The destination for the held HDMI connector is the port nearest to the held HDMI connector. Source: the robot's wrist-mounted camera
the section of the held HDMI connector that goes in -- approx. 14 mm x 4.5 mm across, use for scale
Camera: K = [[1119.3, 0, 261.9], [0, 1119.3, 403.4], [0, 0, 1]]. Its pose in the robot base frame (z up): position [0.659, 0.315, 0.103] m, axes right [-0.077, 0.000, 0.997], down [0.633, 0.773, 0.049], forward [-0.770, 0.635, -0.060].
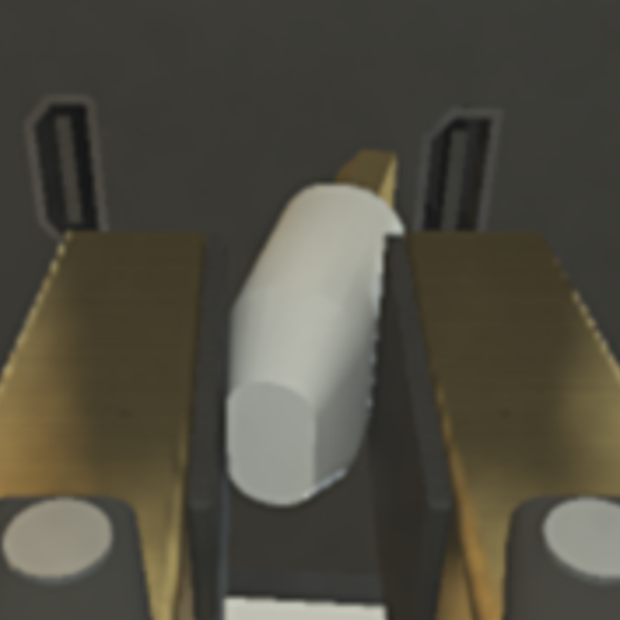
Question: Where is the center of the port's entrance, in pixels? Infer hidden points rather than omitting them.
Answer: [454, 190]
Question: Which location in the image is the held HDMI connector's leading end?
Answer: [364, 223]
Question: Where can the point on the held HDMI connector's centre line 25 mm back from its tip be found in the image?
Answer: [289, 400]
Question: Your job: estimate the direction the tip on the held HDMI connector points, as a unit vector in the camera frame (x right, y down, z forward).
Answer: [0.28, -0.61, 0.74]
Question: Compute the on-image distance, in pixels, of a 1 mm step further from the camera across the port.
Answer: 9.5
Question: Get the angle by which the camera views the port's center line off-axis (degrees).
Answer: 29°
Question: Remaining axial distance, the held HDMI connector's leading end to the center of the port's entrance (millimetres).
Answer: 10.0 mm
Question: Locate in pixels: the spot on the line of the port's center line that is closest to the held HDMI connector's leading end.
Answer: [460, 246]
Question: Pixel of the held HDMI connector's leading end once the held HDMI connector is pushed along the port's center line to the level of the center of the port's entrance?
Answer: [365, 168]
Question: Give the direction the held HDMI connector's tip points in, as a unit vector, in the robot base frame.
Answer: [-0.98, 0.00, 0.20]
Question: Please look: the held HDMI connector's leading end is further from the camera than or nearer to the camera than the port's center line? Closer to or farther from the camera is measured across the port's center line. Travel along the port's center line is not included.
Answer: nearer
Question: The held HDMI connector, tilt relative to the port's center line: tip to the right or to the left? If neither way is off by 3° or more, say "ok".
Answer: right
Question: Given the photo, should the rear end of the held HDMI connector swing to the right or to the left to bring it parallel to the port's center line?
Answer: right
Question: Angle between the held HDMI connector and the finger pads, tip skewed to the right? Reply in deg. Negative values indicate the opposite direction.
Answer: 16
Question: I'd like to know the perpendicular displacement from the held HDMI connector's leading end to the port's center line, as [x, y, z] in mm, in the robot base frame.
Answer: [0.0, 1.9, 8.4]
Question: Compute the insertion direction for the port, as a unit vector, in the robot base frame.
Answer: [-1.00, 0.00, 0.00]
